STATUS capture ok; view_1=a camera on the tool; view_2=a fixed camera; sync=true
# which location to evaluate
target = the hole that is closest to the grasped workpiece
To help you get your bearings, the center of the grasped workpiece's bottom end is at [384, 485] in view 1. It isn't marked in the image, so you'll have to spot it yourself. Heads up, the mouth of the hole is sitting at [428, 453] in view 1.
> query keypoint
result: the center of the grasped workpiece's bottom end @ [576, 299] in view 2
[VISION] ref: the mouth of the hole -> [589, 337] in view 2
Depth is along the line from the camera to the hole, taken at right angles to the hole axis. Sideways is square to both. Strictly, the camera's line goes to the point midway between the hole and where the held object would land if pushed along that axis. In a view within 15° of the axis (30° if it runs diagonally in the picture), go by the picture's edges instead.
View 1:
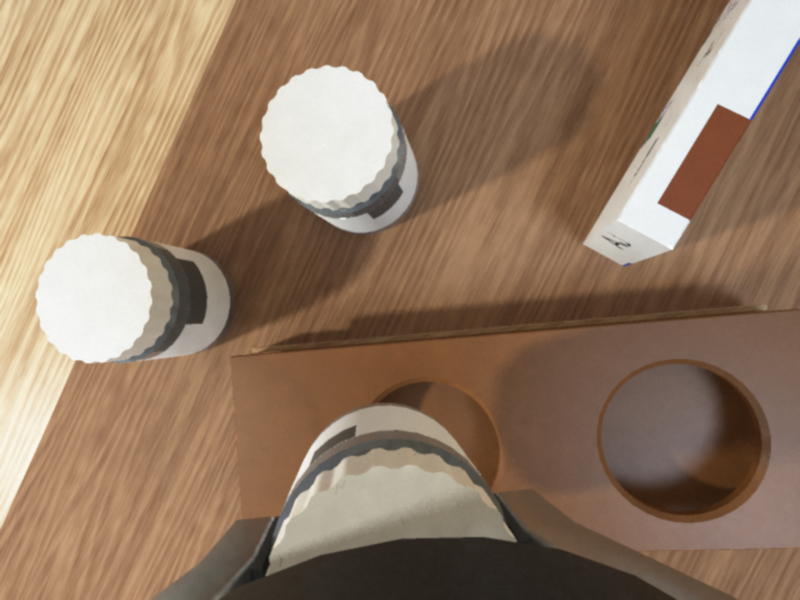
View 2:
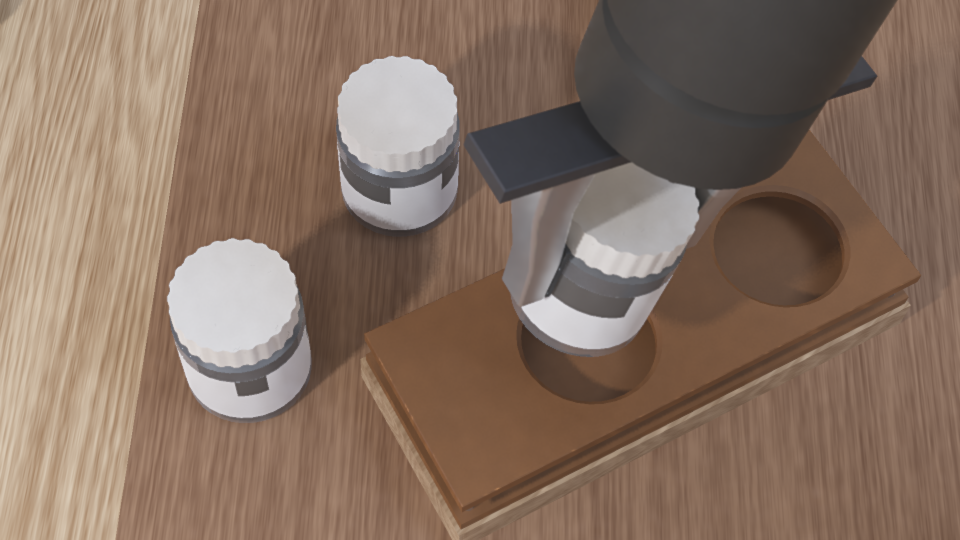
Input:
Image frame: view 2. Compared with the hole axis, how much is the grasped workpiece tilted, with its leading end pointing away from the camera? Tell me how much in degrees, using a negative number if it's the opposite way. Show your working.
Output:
Leading end at [576, 299]
50 mm back along its center line: [620, 213]
If it were straight, that would be at [589, 224]
The difference has a component of 17.8 px further from the camera
At about 2.75 px/mm, that's 17.8 / 2.75 = 6.5 mm
Its back end leans asin(6.5 / 50) = 7° that way, so its leading end points nearer to the camera
Answer: -7

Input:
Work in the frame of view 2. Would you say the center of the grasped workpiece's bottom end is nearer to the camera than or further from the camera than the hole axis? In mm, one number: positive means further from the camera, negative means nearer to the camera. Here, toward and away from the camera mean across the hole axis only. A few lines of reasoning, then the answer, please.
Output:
View 2: leading end at [576, 299], hole at [589, 337]
View 1: leading end at [384, 485], hole at [428, 453]
Let g be the gap along the axis, d the offset away from view 2's camera, and s the offset to the right in view 2
s ≈ -7.1 mm
In view 2 it looks 11.4 mm out along the axis: 0.45 g + 0.89 d + 0.01 s = 11.4
In view 1 it looks 12.9 mm out along the axis: 0.27 g - 0.93 d + 0.24 s = 12.9
Solving: g = 35.9 mm, d = -5.3 mm
Answer: -5.3

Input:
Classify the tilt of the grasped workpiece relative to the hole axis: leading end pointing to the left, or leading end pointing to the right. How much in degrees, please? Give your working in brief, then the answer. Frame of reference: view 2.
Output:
Leading end at [576, 299]
50 mm back along its center line: [620, 213]
If it were straight, that would be at [589, 224]
The difference has a component of 28.2 px to the right
At about 3.23 px/mm, that's 28.2 / 3.23 = 8.7 mm
Its back end leans asin(8.7 / 50) = 10° that way, so its leading end points to the left
Answer: 10° left

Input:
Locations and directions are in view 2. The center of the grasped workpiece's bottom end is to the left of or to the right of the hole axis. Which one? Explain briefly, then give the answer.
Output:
Leading end at [576, 299], hole at [589, 337]
Gap along the axis ≈ 35.6 mm
Pushed straight in, it lands at [567, 346]
Its miss has a component of 19.9 px to the left
Scale that way ≈ 2.8 px/mm
Offset = 19.9 / 2.8 = 7.1 mm
Answer: Left
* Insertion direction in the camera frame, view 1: [0.15, 0.03, 0.99]
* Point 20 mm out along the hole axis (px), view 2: [594, 311]
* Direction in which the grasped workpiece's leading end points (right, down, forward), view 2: [-0.23, 0.55, 0.80]
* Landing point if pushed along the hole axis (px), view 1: [403, 452]

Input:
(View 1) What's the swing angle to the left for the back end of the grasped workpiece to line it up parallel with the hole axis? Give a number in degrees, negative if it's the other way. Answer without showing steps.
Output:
11

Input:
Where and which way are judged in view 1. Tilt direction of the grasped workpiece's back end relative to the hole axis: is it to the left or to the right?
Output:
Right
